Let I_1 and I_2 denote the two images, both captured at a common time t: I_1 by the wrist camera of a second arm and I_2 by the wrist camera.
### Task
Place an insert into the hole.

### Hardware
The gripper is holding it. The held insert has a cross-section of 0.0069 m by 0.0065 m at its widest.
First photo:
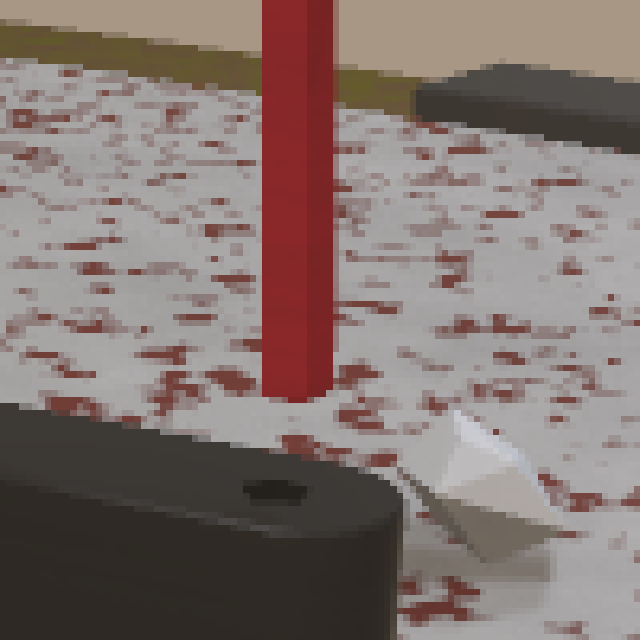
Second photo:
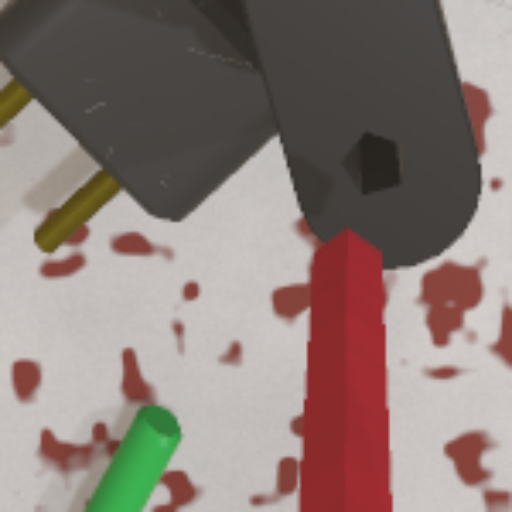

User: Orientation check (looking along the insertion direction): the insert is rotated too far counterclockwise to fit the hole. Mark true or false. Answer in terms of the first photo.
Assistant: False
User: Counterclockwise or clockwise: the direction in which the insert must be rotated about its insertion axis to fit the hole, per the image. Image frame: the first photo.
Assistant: counterclockwise
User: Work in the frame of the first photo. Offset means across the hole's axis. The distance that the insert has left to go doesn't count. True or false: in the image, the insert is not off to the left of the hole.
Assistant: True
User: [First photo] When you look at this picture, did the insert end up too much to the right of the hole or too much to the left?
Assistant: right
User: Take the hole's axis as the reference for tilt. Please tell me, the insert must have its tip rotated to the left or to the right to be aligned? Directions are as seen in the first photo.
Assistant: To the left.
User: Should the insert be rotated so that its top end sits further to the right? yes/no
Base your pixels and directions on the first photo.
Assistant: yes
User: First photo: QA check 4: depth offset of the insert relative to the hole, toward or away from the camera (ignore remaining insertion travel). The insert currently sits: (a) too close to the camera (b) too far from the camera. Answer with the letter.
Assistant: a
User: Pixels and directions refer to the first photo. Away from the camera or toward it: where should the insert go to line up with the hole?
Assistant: Away from it
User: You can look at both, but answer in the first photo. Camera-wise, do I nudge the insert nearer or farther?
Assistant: farther
